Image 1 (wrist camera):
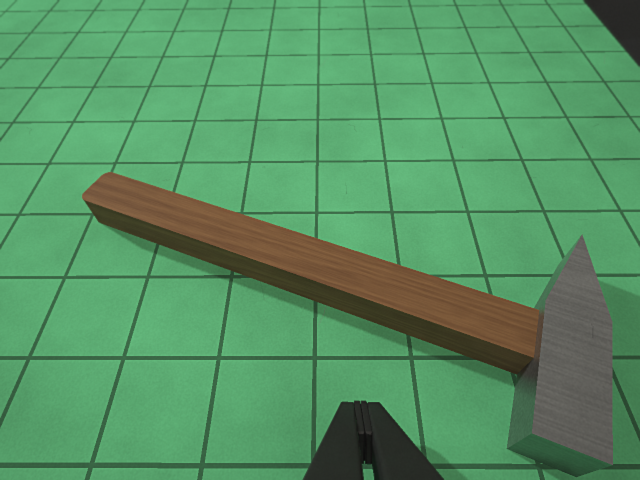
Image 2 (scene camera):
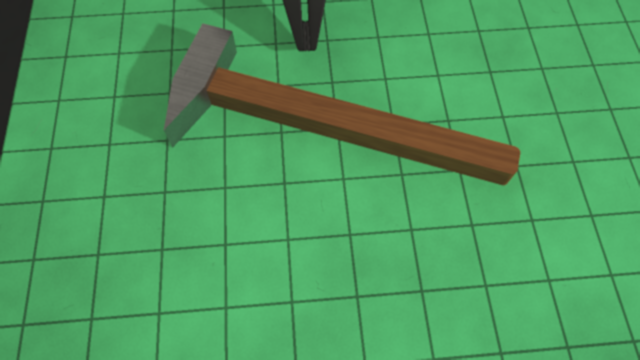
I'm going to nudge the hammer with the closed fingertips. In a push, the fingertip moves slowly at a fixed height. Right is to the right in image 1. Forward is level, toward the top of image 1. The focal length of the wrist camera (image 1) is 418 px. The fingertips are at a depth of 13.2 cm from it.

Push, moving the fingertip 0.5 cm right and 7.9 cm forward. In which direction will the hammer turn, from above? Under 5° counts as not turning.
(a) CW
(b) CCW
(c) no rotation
a

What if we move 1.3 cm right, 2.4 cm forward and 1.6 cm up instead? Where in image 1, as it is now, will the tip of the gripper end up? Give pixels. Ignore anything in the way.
(397, 320)
